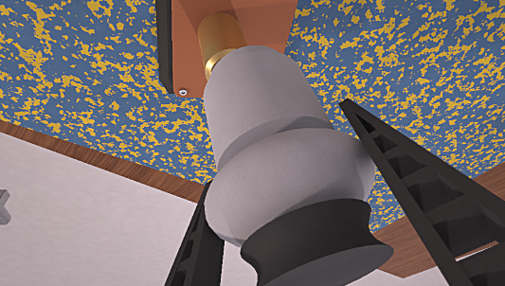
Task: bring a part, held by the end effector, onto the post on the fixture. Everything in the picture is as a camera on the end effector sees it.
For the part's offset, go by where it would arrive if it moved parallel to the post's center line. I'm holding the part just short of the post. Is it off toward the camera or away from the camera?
It's off toward the camera.
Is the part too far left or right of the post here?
right
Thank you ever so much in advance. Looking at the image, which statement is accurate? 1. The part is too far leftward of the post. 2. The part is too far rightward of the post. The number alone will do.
2
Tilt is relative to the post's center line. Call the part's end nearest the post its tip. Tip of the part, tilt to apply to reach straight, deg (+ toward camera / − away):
-2°
